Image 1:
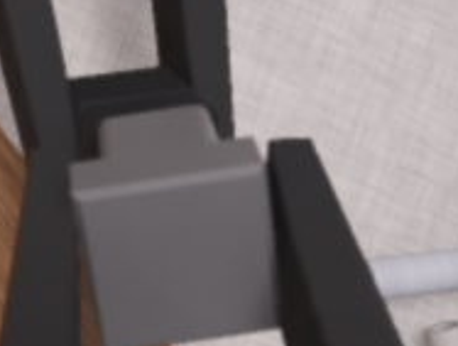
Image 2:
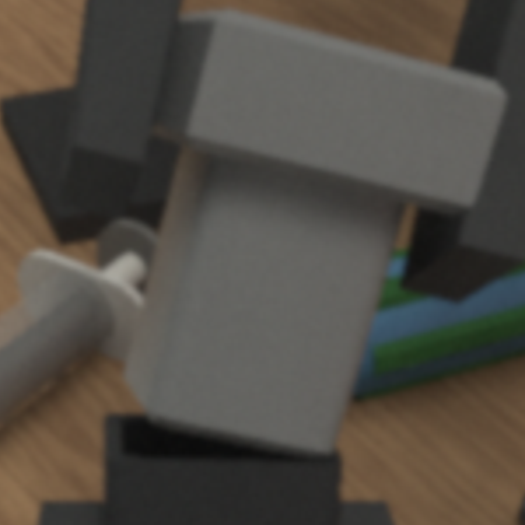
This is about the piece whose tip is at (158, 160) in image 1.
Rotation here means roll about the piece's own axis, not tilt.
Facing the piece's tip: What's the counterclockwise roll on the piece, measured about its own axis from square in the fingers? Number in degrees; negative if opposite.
-7
